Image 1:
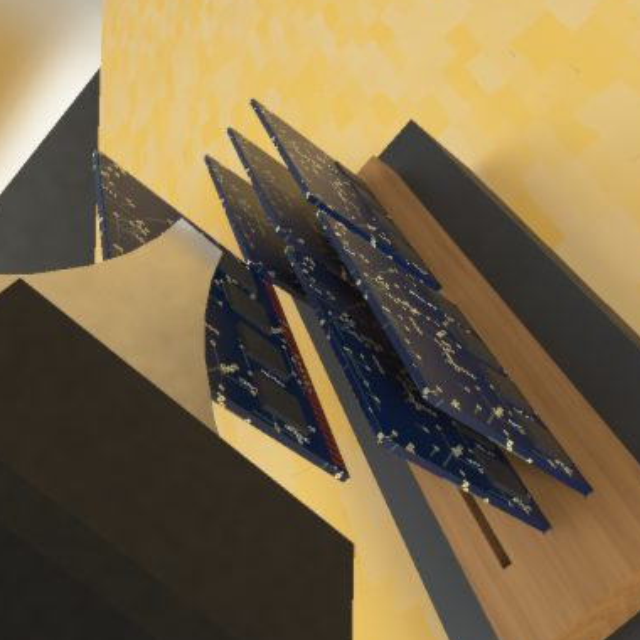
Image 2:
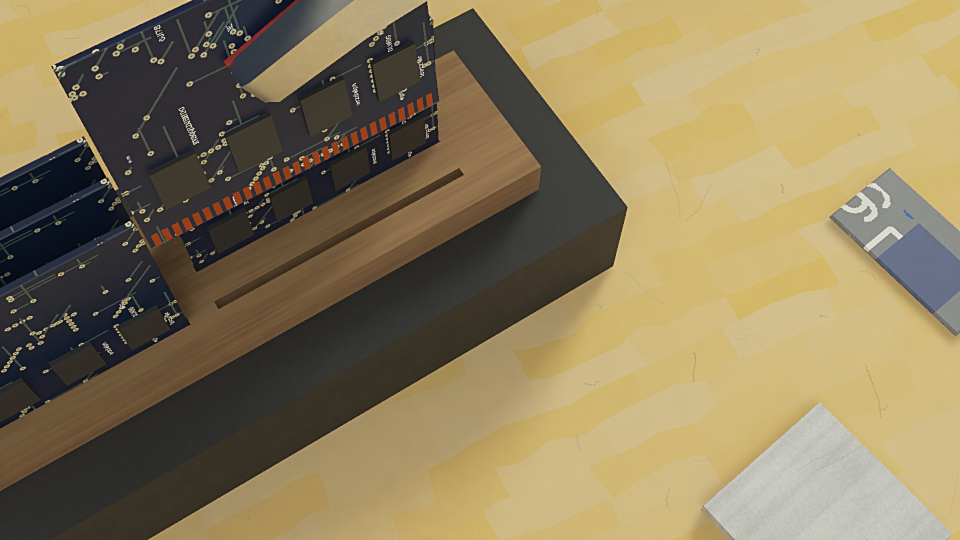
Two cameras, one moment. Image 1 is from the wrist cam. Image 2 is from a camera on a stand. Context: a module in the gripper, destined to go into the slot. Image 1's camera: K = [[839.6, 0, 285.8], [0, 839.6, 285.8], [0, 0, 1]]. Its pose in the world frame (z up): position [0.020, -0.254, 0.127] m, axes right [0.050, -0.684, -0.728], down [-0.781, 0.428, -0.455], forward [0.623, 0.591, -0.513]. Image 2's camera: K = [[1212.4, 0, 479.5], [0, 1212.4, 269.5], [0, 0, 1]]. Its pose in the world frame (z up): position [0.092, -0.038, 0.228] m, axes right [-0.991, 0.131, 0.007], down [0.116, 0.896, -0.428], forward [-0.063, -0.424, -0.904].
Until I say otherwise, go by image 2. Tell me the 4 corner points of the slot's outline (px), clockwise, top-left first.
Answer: (216, 300), (457, 169), (462, 176), (220, 308)

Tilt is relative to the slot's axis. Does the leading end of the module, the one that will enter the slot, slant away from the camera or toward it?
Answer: toward

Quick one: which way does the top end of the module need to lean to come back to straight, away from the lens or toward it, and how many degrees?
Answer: Toward the lens, 5°

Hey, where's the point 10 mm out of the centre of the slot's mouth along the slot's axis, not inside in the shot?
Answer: (337, 214)

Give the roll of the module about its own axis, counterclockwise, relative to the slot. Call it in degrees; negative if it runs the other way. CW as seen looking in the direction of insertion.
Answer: -1

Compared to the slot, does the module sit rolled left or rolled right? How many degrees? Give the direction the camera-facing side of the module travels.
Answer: Left, 1°

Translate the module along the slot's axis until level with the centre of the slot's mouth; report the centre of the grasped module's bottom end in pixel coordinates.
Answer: (320, 257)

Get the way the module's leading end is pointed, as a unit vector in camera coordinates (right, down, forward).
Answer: [0.05, 0.49, 0.87]

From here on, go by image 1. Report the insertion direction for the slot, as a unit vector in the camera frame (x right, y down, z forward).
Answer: [0.73, 0.45, 0.51]

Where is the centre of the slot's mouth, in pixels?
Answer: (442, 452)

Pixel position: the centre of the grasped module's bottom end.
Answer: (303, 369)

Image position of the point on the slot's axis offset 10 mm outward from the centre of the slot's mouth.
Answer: (411, 434)

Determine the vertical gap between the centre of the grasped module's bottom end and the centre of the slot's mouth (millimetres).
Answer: 36 mm

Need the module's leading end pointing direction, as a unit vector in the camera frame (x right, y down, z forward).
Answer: [0.67, 0.52, 0.53]

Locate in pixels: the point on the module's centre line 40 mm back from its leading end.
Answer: (147, 258)

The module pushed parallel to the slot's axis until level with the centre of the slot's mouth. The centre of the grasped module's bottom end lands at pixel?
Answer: (424, 437)

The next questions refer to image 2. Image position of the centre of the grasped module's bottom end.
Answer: (298, 171)

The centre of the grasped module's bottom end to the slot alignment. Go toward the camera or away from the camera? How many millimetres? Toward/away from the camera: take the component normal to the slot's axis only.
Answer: Away, 4 mm

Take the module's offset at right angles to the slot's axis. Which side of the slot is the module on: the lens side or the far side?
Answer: the lens side

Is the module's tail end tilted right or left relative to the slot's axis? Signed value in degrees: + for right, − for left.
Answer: -2

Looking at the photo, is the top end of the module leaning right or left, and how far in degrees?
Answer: Left, 2°

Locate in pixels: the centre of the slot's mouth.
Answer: (342, 236)

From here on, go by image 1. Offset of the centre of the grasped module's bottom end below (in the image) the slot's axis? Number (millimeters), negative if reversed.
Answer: -1

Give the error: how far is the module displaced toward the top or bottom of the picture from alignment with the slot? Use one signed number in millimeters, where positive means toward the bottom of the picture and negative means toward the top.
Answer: -1 mm
